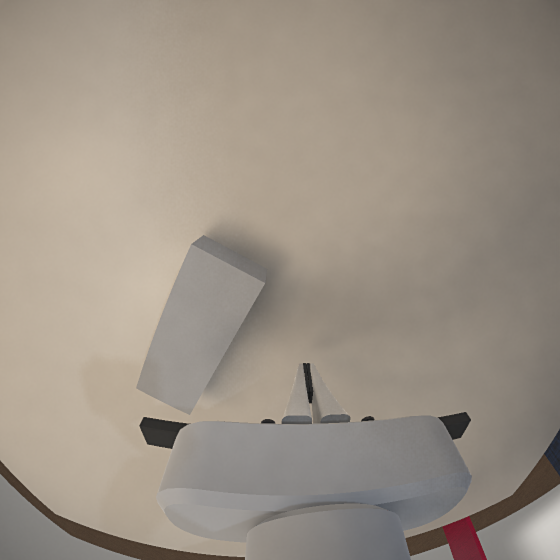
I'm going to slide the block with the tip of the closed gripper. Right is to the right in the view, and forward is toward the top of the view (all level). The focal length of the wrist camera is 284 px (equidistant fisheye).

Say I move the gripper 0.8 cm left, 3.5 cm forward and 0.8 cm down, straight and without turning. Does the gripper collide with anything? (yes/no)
no

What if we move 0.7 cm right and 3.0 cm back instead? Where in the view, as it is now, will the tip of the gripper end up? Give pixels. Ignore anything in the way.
(316, 409)

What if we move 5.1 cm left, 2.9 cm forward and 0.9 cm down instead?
(203, 308)
